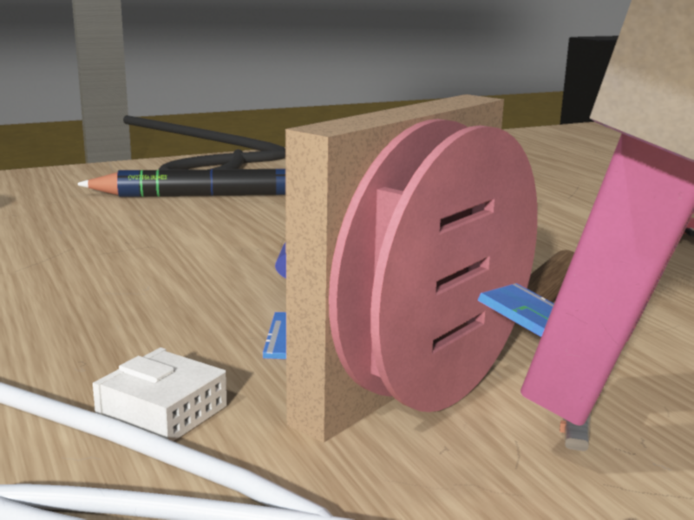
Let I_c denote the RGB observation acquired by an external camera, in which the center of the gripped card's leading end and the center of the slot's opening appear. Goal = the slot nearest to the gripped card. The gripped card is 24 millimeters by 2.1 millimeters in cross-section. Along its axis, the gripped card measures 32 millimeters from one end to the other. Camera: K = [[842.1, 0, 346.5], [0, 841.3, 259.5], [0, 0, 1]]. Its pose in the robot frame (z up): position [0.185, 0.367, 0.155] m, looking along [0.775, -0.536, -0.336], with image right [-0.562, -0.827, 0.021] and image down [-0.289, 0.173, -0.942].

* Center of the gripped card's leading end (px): [497, 291]
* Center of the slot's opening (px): [463, 275]
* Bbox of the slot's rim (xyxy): [436, 257, 488, 293]
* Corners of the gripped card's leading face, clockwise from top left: [480, 292], [515, 282], [512, 289], [477, 300]
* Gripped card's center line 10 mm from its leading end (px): [531, 310]
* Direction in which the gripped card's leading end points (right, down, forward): [-0.77, -0.46, 0.44]
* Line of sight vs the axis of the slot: 61.4°
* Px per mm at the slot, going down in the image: 3.8
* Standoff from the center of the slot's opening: 1.00 cm
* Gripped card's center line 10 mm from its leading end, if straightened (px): [532, 301]
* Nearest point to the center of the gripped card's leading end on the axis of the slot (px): [497, 284]
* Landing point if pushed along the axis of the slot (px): [463, 281]
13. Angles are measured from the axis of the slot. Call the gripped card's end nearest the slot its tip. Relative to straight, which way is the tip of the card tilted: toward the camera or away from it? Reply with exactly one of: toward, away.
toward
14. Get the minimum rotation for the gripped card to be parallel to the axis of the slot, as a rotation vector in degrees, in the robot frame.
[-4, 15, -3]
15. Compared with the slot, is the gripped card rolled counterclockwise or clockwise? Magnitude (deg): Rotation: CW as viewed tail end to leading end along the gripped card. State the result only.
Clockwise, 12.6°
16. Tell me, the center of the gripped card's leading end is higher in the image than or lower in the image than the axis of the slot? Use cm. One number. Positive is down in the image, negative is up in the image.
0.16
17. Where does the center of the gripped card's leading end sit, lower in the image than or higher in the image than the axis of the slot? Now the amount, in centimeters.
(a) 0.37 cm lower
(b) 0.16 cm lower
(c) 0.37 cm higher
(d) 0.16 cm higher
b
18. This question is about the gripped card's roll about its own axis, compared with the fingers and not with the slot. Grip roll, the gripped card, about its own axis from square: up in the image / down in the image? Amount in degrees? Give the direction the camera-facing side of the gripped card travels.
Up, 29.1°
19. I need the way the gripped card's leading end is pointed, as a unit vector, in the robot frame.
[0.91, 0.33, 0.27]
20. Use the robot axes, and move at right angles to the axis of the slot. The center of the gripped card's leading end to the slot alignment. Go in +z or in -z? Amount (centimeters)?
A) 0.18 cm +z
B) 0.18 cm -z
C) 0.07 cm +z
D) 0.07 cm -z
A
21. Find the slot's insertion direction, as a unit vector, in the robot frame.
[0.96, 0.28, 0.00]
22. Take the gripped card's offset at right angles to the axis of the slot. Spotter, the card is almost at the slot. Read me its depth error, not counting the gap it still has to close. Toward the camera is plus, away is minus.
-1.0 mm
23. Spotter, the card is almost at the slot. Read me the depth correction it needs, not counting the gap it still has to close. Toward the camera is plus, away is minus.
+1.0 mm
